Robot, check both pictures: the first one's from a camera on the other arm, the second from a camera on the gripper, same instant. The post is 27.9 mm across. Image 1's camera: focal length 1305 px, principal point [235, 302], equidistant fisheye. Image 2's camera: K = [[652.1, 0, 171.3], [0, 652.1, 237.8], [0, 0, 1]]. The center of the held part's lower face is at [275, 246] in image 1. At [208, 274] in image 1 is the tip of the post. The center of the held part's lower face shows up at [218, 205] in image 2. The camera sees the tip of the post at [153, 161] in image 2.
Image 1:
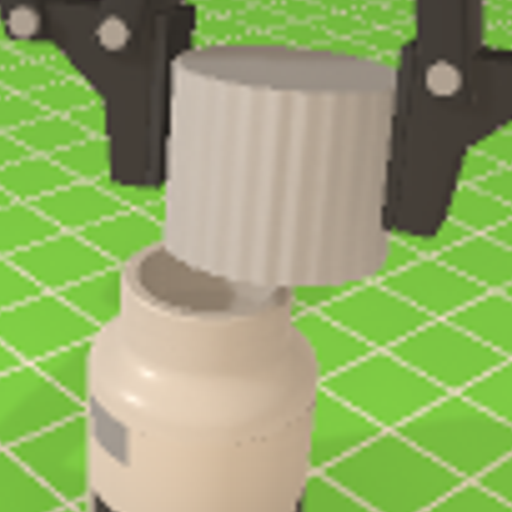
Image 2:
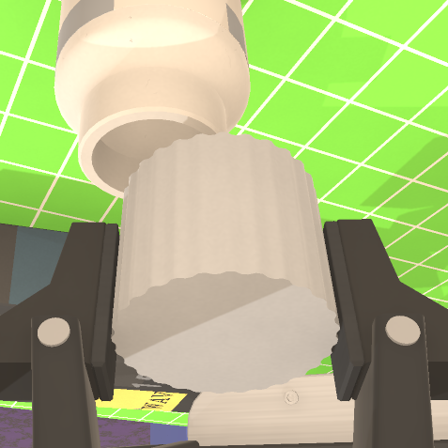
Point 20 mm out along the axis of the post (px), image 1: [214, 161]
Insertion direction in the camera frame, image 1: [-0.06, 0.86, 0.51]
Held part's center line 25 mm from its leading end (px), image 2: [223, 323]
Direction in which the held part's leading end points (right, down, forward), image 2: [0.02, -0.76, 0.65]
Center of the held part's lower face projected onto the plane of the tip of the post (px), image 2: [215, 166]
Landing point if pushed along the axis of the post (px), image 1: [271, 297]
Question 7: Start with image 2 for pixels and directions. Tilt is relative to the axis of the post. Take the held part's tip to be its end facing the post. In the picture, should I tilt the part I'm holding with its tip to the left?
Yes
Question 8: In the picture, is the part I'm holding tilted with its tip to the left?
No
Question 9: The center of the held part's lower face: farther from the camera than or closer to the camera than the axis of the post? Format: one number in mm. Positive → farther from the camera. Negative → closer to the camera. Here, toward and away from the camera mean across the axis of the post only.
+2.5
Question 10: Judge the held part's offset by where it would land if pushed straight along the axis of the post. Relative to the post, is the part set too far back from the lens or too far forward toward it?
Too far back from the lens, 2.5 mm.
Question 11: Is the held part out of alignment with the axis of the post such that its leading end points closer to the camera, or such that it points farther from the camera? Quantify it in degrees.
Farther, 9°
